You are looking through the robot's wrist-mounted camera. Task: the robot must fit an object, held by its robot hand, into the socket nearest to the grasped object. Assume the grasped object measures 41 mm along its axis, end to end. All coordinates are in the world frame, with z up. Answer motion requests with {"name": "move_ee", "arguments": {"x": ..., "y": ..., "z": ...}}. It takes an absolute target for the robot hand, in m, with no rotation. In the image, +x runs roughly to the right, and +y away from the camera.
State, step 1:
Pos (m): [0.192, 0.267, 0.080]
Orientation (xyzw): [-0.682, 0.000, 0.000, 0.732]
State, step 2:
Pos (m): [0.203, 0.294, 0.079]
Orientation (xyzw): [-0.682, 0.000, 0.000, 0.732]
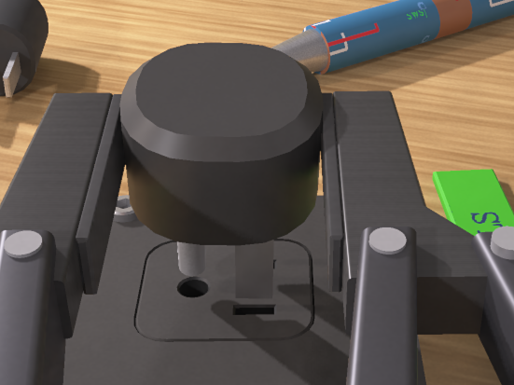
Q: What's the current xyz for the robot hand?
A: [0.203, 0.294, 0.079]

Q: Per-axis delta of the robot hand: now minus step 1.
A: [0.011, 0.027, -0.001]

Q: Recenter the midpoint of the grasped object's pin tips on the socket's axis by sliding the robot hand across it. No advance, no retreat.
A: {"name": "move_ee", "arguments": {"x": 0.203, "y": 0.294, "z": 0.079}}
